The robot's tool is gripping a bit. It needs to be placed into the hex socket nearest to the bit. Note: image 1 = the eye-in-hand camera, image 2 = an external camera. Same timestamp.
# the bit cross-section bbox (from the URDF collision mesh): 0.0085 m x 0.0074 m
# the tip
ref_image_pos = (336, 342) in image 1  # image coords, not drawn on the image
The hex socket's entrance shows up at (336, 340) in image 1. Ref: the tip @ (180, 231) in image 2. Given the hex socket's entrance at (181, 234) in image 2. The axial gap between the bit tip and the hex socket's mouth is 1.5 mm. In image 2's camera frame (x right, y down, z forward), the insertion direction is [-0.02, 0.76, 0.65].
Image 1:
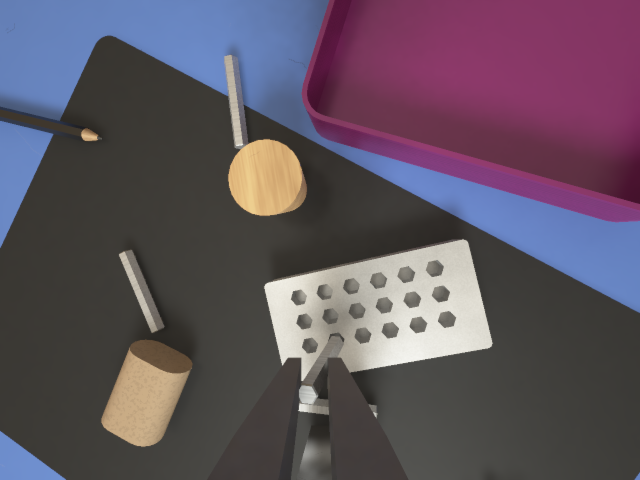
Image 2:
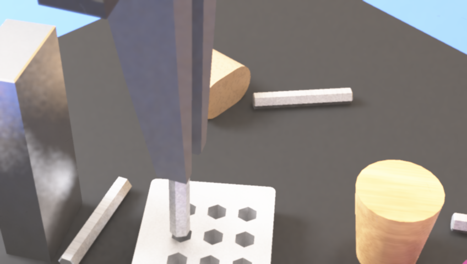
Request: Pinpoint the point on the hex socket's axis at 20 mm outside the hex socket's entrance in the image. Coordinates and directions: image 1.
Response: (332, 354)

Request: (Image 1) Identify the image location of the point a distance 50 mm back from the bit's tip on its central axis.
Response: (308, 391)

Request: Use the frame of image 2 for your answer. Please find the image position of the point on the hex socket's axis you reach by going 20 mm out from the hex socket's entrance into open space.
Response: (180, 200)

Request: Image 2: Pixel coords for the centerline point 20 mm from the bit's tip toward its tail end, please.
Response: (179, 193)

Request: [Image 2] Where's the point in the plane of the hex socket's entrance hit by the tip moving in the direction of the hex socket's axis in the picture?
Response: (180, 234)

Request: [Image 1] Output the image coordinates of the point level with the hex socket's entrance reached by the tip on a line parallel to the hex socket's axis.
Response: (336, 342)

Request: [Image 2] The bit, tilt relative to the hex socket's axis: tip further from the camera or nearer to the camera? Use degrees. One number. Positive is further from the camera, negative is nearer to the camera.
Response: -7

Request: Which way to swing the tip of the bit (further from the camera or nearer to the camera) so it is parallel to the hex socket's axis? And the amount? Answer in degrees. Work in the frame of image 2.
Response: Further, 7 deg

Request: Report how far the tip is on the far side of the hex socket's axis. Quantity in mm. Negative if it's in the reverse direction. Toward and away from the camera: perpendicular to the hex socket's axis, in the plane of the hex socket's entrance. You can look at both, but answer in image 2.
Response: 0.2

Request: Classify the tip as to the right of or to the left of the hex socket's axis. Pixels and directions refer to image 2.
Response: Left

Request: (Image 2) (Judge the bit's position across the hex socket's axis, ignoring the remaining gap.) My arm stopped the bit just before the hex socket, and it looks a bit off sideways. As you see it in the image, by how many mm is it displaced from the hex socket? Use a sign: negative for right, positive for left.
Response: +0.7 mm

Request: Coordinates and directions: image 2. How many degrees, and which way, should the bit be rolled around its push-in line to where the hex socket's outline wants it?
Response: 13° counterclockwise.

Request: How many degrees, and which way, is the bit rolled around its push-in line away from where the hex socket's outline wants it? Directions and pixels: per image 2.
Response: 13° clockwise.

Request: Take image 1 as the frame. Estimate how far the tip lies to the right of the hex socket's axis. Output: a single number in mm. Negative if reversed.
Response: 0.3
